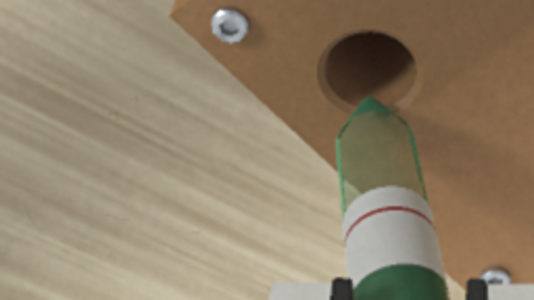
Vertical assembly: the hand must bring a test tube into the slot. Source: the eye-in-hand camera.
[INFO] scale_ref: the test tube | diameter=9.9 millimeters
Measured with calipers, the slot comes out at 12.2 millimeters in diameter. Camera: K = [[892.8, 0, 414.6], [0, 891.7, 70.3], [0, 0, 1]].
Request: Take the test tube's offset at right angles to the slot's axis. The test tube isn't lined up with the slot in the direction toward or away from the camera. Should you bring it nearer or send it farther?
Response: Nearer
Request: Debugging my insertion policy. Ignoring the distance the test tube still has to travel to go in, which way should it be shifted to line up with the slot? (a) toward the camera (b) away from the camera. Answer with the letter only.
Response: a
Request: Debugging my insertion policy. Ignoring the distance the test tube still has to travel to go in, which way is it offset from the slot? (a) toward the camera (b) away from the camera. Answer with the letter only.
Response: b
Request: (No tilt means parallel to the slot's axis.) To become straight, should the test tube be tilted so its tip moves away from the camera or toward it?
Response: It should be tilted so its tip moves toward the camera.
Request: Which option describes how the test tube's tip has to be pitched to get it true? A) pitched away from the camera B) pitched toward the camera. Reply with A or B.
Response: B
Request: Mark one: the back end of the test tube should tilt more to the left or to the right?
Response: left
